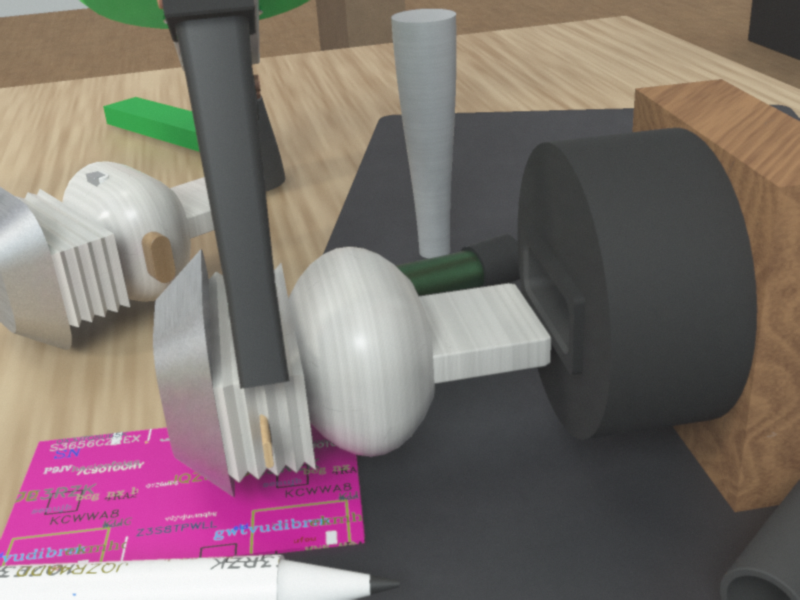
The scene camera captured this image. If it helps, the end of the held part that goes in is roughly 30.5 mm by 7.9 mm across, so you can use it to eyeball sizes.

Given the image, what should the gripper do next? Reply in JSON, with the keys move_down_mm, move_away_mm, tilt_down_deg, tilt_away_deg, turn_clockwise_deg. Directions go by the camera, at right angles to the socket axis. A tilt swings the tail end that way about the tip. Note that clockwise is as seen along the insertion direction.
{"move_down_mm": -6.0, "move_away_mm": -13.9, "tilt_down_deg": -1, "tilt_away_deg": 2, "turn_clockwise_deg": 0}
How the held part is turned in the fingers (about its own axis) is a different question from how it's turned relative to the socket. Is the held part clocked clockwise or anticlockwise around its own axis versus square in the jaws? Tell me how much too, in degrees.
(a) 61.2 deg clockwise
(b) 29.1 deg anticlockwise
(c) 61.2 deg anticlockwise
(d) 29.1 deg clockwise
d
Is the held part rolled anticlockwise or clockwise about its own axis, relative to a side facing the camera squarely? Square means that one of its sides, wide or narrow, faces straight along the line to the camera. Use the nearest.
clockwise
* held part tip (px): (531, 322)
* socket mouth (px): (544, 295)
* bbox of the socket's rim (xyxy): [524, 243, 568, 353]
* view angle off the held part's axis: 74.1 deg
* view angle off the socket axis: 74.7 deg
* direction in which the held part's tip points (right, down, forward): [0.98, -0.14, 0.14]
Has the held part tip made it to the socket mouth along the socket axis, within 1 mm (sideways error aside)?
yes
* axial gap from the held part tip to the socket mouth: 0.0006 m
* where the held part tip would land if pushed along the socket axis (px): (533, 321)
